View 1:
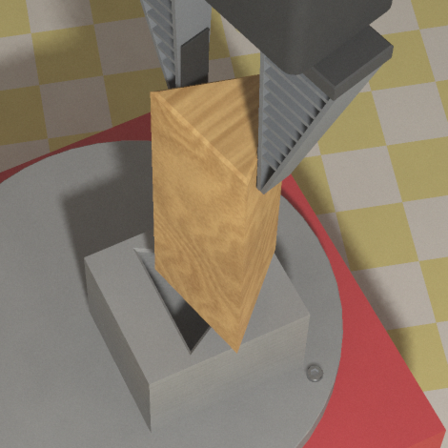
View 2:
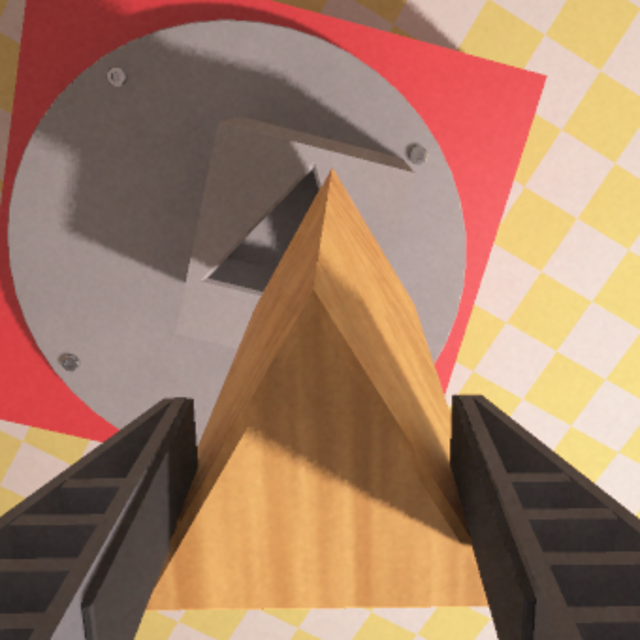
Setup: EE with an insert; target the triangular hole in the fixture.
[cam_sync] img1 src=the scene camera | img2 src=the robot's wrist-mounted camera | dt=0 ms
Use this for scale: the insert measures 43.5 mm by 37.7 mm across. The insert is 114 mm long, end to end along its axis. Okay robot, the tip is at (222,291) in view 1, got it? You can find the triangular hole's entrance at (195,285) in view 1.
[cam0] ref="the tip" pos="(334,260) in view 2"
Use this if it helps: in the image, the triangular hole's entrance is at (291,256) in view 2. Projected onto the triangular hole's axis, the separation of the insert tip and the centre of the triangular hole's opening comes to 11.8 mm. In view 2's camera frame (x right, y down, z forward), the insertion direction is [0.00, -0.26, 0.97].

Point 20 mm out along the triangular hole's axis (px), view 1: (196,259)
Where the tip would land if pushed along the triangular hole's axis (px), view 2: (334,250)
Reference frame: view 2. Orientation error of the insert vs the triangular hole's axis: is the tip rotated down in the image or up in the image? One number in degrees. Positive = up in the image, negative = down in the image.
0
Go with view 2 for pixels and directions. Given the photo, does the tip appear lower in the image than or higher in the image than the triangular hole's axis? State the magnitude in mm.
1.7 mm higher
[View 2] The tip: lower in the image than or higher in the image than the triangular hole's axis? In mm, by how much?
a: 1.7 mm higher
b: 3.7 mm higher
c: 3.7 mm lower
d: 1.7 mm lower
a
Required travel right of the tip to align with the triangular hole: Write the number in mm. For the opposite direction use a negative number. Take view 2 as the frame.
-12.4
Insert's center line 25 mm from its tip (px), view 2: (332,285)
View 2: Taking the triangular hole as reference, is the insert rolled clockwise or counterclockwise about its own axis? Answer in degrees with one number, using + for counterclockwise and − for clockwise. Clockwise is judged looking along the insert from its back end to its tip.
15
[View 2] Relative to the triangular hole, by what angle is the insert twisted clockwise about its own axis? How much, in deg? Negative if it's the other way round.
-15
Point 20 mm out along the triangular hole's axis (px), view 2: (285,274)
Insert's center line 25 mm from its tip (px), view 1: (223,257)
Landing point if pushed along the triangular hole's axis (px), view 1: (221,306)
